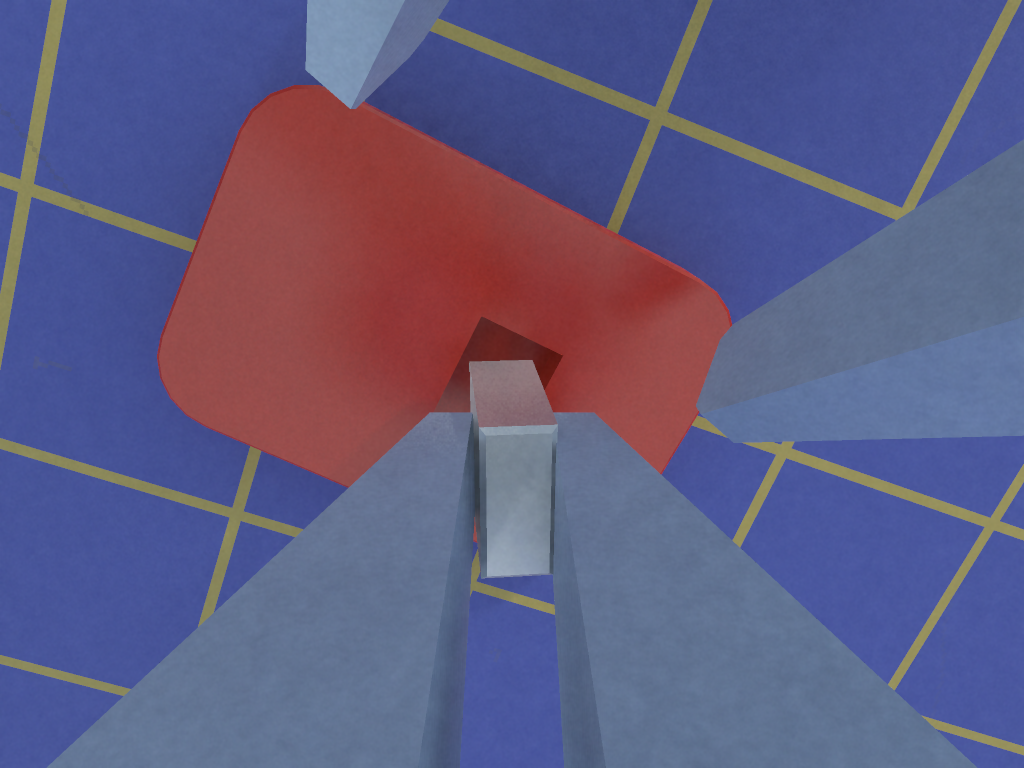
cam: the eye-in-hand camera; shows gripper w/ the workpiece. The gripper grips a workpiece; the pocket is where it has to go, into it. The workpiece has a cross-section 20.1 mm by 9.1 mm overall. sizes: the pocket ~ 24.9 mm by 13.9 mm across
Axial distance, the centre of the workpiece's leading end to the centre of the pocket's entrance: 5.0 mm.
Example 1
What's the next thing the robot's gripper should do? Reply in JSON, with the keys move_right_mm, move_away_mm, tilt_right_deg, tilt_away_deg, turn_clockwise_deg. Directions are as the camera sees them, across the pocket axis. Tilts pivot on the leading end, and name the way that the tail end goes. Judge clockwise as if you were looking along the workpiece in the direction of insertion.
{"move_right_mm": -2.1, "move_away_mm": -1.0, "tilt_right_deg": -3, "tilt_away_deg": -2, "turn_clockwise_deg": 27}
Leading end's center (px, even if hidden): [500, 423]
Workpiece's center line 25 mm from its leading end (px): [518, 504]
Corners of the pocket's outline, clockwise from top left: [481, 316], [563, 355], [490, 489], [411, 454]
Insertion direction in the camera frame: [-0.04, -0.31, 0.95]
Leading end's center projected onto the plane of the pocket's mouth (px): [500, 411]
